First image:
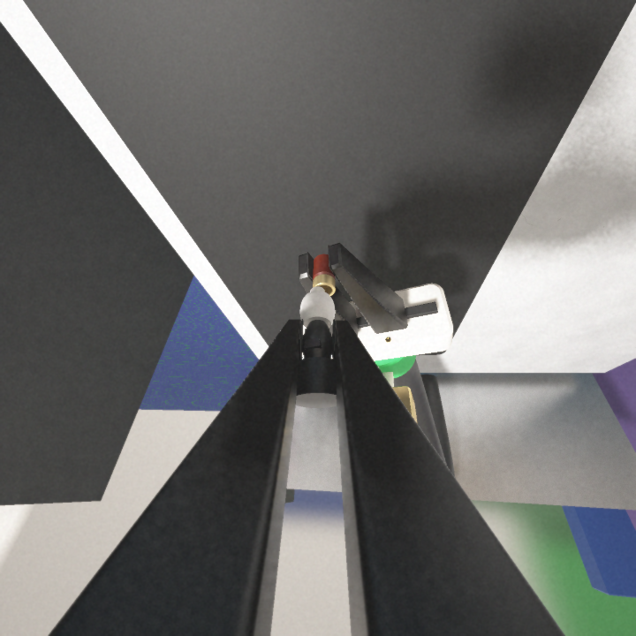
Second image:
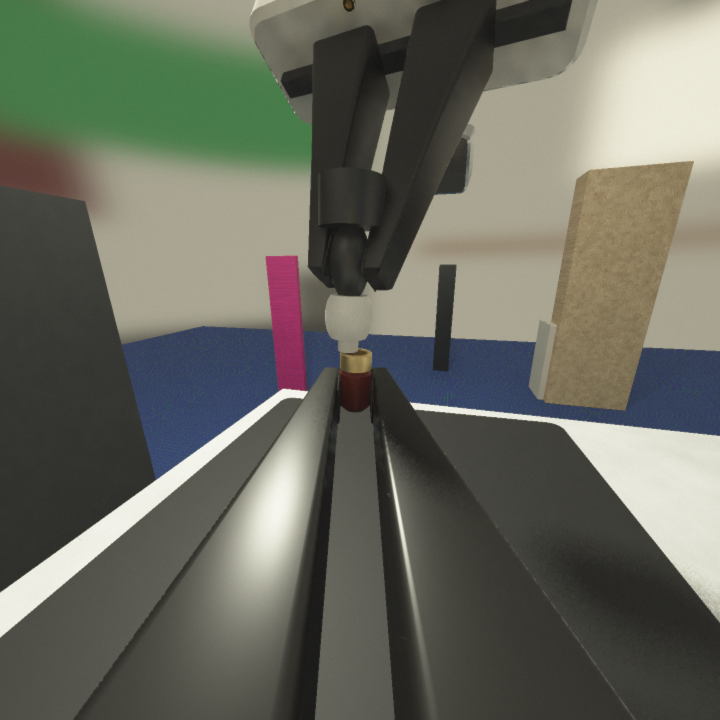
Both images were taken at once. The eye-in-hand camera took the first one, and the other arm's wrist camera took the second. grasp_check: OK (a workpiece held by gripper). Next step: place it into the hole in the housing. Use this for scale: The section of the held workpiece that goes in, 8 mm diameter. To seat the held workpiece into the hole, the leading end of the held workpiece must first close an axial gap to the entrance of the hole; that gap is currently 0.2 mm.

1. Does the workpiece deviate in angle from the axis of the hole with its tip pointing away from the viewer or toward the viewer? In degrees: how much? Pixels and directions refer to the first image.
0 degrees

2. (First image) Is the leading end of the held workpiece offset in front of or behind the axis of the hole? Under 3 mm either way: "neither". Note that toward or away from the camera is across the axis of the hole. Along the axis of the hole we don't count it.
neither

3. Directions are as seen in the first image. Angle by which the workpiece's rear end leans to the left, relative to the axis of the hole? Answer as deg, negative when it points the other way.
-1
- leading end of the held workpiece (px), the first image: (317, 290)
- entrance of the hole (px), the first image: (324, 290)
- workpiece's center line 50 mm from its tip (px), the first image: (317, 379)
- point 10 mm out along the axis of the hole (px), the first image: (324, 305)
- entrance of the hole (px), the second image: (356, 352)
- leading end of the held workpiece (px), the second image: (348, 350)
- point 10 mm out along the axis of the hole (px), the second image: (356, 326)
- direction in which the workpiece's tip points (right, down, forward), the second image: [-0.04, 0.95, 0.31]
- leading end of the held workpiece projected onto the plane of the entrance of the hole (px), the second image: (348, 350)
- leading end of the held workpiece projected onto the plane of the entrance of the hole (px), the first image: (317, 290)
